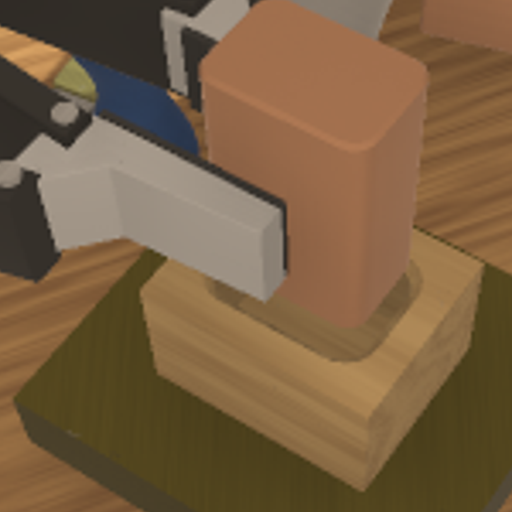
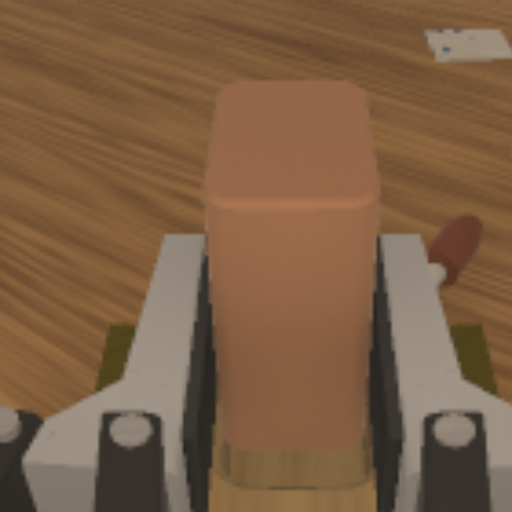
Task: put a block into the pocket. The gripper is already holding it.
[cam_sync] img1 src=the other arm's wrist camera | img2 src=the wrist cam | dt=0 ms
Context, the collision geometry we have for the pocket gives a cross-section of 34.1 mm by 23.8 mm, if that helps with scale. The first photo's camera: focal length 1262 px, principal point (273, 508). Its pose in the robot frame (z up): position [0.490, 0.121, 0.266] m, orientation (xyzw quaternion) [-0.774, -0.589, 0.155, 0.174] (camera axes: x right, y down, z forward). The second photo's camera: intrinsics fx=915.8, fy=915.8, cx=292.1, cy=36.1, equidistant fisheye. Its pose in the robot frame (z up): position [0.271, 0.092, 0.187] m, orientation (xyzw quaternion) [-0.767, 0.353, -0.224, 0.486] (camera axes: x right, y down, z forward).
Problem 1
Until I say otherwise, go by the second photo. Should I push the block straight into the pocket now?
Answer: Yes. It's lined up and straight, so push it straight in.

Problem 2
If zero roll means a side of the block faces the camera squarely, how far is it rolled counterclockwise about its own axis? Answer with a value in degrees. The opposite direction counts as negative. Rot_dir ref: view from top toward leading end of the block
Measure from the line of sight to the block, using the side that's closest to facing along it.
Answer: 0
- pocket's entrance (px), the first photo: (311, 277)
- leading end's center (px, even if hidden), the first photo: (313, 258)
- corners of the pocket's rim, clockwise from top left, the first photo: (272, 197), (422, 274), (353, 363), (201, 280)
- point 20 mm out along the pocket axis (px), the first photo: (310, 206)
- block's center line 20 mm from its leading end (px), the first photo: (313, 185)
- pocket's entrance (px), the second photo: (297, 397)
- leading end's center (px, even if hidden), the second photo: (293, 378)
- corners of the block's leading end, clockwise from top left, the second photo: (235, 315), (350, 315), (360, 448), (226, 449)
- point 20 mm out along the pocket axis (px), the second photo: (297, 308)
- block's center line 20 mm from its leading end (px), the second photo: (292, 285)
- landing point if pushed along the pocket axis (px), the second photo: (293, 397)
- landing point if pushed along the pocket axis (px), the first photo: (313, 274)
